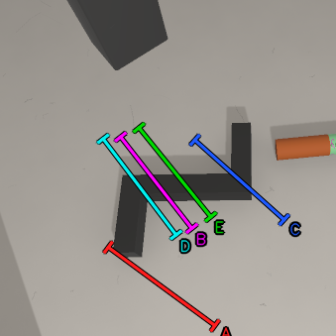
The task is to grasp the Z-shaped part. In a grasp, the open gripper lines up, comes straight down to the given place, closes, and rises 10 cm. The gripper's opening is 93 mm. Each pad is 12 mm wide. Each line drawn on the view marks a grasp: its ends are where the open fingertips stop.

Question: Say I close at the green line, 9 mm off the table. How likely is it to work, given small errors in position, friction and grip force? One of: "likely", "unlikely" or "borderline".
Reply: likely
